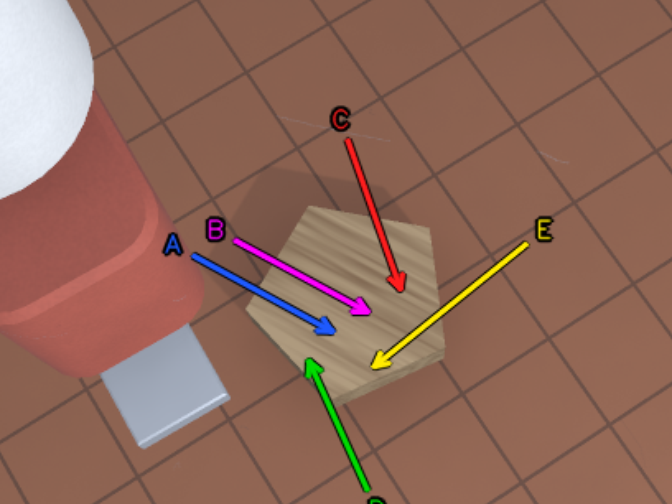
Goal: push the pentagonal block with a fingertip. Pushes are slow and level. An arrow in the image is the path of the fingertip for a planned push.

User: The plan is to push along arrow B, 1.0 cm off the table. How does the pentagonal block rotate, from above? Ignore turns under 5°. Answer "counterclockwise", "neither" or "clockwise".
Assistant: neither
